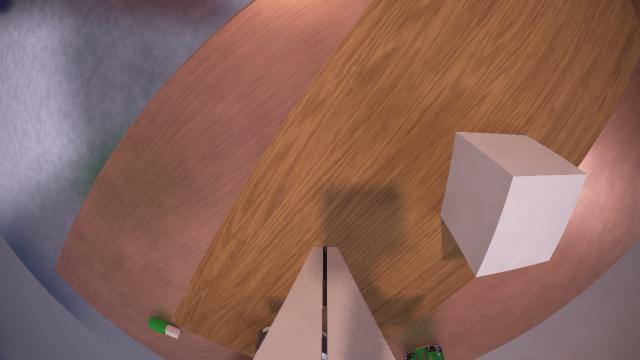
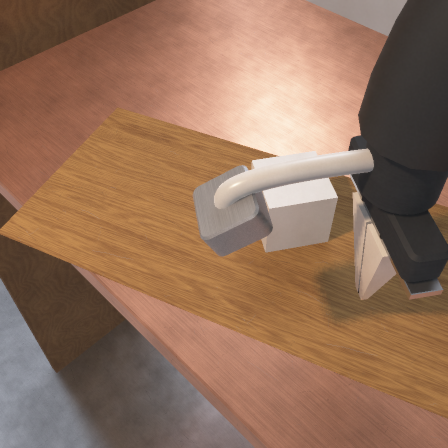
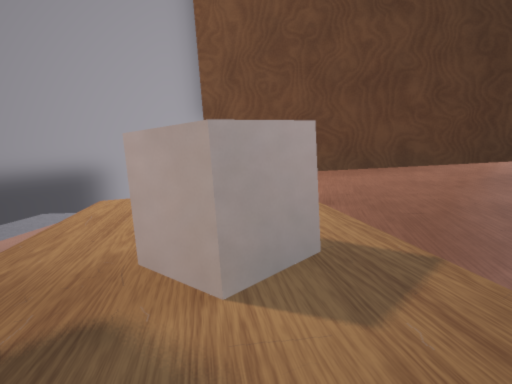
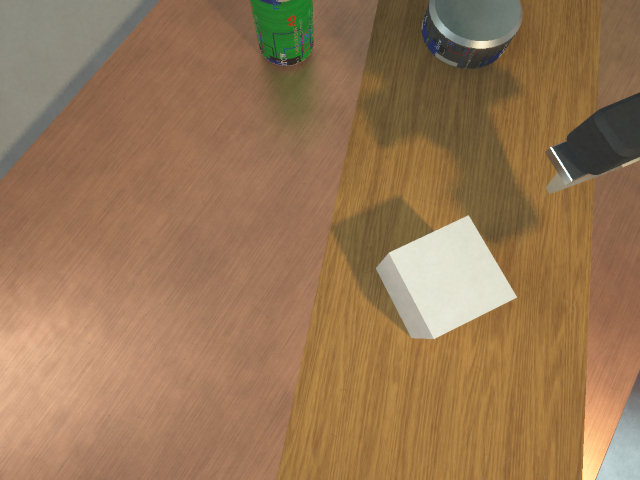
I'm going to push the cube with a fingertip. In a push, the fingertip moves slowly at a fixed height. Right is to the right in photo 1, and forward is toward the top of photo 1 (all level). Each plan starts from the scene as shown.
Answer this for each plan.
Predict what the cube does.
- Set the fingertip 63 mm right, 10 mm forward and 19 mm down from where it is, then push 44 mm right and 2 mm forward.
It slides, and turns counterclockwise by about 25° (seen from above).
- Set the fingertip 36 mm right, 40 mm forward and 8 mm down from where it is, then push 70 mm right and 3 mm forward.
It slides, and turns clockwise by about 20° (seen from above).
